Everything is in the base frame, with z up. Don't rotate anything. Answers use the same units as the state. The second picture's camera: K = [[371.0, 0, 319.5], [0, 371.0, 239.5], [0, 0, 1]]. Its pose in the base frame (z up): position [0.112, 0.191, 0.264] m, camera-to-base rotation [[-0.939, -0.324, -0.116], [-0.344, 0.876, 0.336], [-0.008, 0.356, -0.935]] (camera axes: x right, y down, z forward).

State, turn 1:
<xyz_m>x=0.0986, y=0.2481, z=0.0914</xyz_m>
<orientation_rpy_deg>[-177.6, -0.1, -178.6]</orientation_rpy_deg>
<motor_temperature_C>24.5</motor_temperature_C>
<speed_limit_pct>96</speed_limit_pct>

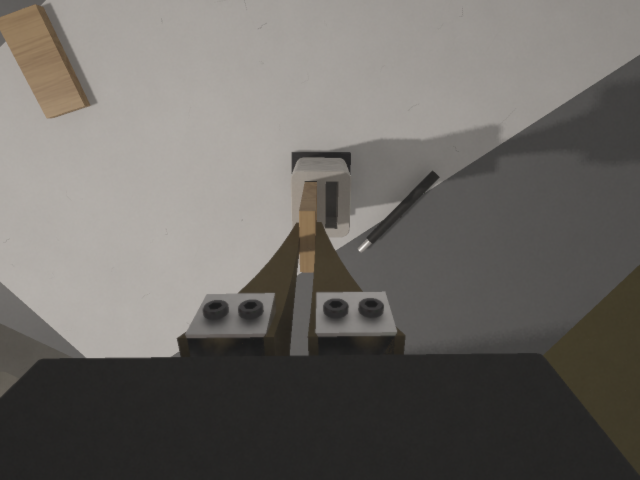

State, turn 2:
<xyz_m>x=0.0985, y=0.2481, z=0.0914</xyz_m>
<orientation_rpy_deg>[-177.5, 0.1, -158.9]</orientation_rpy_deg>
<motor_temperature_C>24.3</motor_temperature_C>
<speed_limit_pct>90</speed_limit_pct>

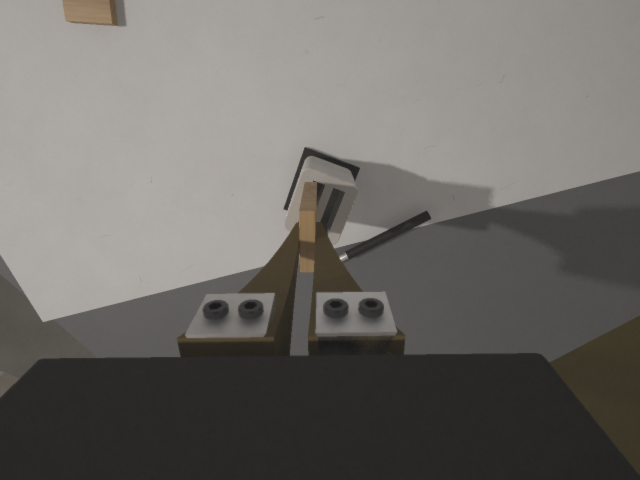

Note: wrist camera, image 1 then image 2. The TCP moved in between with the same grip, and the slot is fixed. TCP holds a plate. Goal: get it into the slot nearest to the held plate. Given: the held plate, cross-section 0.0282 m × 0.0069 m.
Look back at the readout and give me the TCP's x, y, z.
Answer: x=0.0985, y=0.2481, z=0.0914
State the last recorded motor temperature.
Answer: 24.3 C
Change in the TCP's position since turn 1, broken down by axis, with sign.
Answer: x=-0.0001, y=0.0000, z=0.0000
